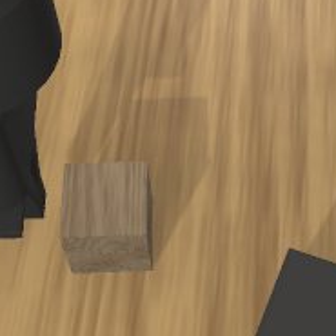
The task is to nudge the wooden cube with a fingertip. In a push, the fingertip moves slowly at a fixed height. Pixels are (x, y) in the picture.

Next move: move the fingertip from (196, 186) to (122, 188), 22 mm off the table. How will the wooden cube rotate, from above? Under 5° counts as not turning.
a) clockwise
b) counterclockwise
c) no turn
b
